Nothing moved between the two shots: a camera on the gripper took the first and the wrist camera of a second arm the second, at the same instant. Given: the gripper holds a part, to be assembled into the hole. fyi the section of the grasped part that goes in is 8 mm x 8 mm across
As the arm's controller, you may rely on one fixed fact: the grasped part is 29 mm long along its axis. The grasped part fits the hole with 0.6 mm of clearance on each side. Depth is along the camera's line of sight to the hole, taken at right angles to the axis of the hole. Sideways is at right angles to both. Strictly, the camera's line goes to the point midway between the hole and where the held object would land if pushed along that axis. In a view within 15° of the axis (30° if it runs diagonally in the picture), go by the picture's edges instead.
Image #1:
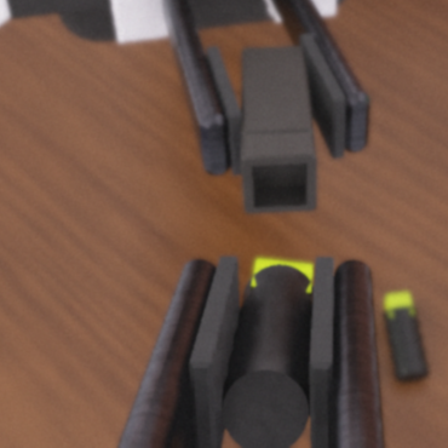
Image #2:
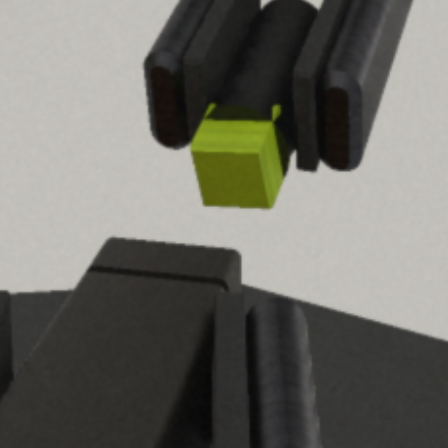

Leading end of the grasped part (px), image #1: (282, 284)
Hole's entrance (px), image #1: (279, 185)
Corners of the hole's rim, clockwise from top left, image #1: (251, 165), (306, 163), (307, 205), (253, 207)
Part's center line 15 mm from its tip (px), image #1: (274, 342)
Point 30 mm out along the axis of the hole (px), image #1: (286, 321)
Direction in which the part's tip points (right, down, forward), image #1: [0.02, -0.33, 0.94]
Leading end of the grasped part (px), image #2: (230, 180)
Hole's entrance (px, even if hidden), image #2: (173, 304)
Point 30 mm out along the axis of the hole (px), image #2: (235, 181)
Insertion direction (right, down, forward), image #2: [-0.20, 0.29, -0.93]
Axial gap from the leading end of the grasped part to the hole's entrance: 25.0 mm
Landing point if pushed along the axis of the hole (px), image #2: (177, 283)
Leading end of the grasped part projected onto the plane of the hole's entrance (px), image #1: (277, 176)
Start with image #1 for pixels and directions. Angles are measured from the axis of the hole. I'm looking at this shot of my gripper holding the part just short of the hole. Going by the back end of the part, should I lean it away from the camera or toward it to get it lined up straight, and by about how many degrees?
Away from the camera, 17.4°
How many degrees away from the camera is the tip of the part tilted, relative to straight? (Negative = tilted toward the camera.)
17.4°
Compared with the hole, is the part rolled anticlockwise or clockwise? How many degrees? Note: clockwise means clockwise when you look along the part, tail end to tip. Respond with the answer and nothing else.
6.9 degrees clockwise
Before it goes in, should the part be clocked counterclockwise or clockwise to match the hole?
counterclockwise
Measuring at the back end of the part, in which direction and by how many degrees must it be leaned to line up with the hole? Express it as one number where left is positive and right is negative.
-4.9°
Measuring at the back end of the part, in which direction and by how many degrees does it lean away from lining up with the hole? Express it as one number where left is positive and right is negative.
+4.9°
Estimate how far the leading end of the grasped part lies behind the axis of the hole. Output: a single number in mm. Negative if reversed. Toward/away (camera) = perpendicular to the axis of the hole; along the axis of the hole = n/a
-2.2
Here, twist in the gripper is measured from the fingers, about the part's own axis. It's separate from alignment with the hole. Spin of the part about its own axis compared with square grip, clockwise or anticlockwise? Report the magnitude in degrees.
6.9 degrees clockwise
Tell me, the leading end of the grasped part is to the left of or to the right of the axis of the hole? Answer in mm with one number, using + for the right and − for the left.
-0.4
